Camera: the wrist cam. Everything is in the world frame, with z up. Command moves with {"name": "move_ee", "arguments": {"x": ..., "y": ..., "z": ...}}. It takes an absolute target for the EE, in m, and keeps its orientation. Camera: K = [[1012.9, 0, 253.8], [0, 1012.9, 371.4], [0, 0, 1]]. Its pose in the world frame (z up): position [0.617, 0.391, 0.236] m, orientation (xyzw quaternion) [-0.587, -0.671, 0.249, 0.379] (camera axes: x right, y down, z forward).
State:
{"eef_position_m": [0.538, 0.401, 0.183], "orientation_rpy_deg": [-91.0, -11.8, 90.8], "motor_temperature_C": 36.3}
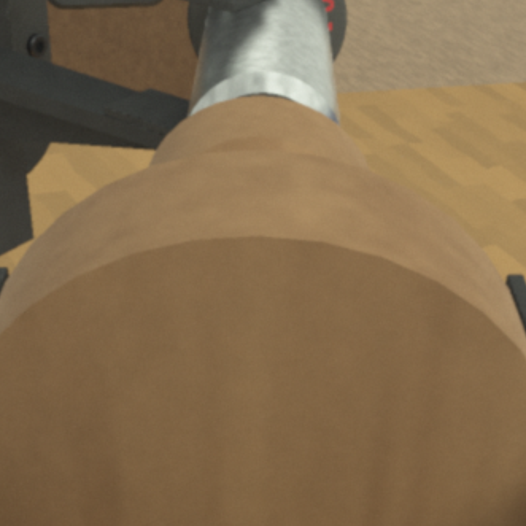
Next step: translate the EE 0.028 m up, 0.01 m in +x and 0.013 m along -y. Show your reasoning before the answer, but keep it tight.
Now at [0.538, 0.401, 0.183]
Move by [0.010, -0.013, 0.028]
x: 0.538 + 0.010 = 0.548
y: 0.401 - 0.013 = 0.388
z: 0.183 + 0.028 = 0.211
Answer: {"name": "move_ee", "arguments": {"x": 0.548, "y": 0.388, "z": 0.211}}
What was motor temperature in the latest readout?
36.3 C
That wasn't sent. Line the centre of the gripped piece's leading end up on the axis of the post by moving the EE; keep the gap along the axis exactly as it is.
{"name": "move_ee", "arguments": {"x": 0.538, "y": 0.402, "z": 0.179}}
